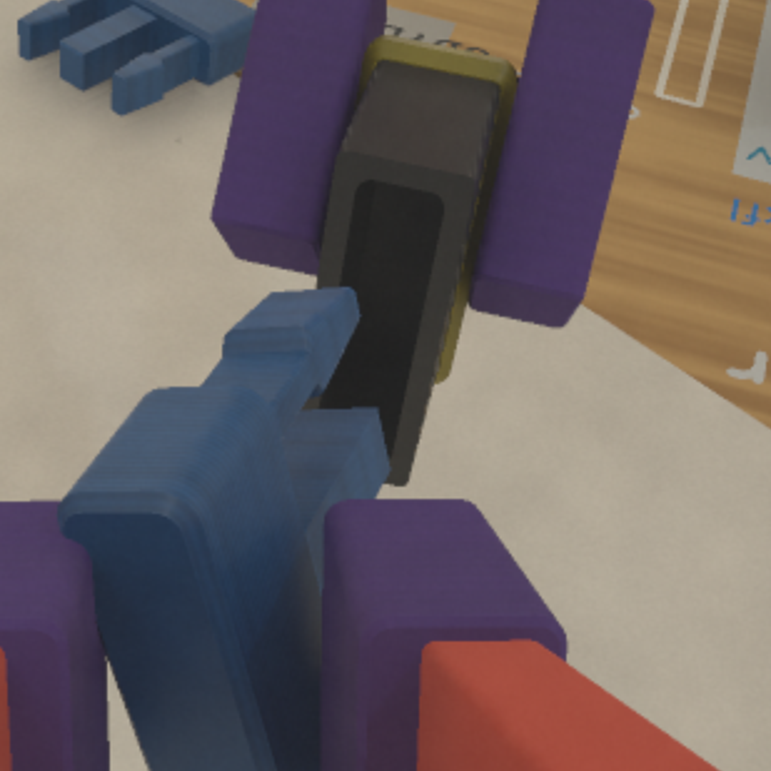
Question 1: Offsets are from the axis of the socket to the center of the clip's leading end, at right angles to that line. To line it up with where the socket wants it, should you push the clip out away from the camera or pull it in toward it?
Push out
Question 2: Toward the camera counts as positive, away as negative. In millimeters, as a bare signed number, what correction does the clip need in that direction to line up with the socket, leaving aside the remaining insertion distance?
-5.7
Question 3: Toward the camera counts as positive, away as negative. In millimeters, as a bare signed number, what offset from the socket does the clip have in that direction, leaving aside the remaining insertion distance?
5.7
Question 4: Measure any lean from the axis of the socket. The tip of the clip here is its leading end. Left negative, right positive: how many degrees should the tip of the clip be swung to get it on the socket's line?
-8°
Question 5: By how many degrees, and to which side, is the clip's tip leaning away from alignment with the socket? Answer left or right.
8 degrees, right
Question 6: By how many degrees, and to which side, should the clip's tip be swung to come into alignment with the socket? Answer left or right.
8 degrees, left
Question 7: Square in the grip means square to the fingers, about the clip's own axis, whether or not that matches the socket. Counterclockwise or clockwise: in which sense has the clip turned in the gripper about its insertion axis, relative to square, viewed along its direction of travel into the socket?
Counterclockwise
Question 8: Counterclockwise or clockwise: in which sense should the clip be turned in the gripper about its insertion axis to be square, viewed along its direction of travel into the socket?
Clockwise
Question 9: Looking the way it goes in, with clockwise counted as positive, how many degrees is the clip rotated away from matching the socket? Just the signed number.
-21
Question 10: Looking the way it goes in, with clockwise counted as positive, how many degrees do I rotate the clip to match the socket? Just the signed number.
+21
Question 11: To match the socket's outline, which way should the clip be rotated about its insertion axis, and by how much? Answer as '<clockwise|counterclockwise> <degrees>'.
clockwise 21
